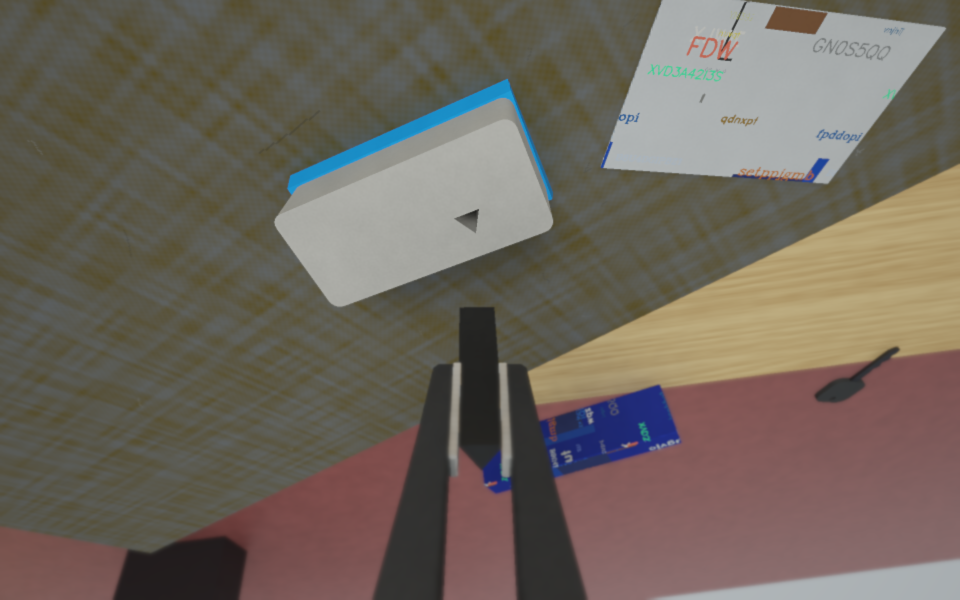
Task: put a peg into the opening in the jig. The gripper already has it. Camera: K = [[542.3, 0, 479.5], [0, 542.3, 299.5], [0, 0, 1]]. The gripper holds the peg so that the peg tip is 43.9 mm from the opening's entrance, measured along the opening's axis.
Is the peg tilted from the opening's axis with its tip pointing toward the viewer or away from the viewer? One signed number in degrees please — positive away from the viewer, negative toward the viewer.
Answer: -0.2
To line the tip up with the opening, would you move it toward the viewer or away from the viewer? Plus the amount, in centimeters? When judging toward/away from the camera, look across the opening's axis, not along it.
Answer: 0.0 cm
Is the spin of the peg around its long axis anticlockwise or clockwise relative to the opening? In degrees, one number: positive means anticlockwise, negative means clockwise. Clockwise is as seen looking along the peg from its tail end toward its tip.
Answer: -23.3
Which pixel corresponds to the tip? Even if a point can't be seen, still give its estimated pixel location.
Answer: [476, 315]
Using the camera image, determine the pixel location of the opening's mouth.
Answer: [469, 220]
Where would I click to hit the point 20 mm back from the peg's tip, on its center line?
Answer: [479, 381]
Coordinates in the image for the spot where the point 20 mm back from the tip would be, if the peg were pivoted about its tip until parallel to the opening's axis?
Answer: [475, 381]
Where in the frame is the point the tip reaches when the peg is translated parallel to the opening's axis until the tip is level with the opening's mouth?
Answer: [479, 220]
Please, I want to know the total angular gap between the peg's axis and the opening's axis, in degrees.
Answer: 1.9
